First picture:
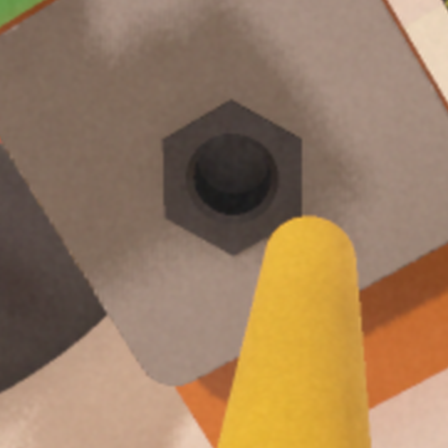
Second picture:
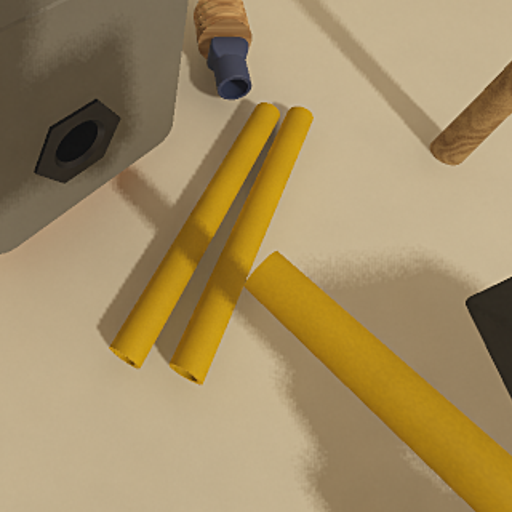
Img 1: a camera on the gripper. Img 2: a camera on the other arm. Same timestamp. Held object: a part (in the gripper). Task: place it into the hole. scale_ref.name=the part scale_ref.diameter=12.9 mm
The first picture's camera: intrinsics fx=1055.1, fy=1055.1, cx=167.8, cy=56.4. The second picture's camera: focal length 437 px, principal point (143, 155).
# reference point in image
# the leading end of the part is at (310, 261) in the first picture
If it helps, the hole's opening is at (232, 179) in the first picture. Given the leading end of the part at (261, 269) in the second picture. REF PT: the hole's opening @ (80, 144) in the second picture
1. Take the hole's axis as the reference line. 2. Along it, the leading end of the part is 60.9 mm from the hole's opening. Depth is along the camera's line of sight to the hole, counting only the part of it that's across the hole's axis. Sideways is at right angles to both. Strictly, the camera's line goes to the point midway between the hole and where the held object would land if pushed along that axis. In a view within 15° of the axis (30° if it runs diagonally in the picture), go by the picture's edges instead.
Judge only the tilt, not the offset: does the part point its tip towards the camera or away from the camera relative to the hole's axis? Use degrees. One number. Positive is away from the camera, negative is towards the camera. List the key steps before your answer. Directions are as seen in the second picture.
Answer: If it were straight, the part would be seen about 86° from end-on
It's seen about 81° from end-on
Its tail end leans 86 - 81 = 5° towards the camera, so its tip points away from the camera
Answer: 5
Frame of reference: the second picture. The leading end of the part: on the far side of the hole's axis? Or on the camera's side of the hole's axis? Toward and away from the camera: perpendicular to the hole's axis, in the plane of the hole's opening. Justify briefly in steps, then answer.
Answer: The second picture: tip at (261, 269), hole at (80, 144)
The first picture: tip at (310, 261), hole at (232, 179)
Let g be the gap along the axis, d the offset away from the second picture's camera, and s the offset downward in the second picture
s ≈ -9.7 mm
In the second picture it looks 56.1 mm out along the axis: 0.85 g + 0.52 d + 0.02 s = 56.1
In the first picture it looks 12.2 mm across the axis (right is positive): 0.87 d - 0.5 s = 12.2
Solving: g = 61.1 mm, d = 8.4 mm
Answer: far side
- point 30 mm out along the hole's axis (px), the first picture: (227, 220)
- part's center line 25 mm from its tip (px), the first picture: (305, 317)
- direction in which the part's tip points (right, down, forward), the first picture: [0.15, -0.08, 0.99]
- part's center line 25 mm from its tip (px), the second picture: (343, 345)
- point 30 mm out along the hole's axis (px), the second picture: (147, 211)
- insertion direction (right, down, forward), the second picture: [-0.67, -0.61, 0.42]
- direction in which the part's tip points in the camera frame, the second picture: [-0.64, -0.59, 0.49]
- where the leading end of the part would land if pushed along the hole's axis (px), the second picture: (112, 131)
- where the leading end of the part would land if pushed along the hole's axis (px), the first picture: (295, 165)
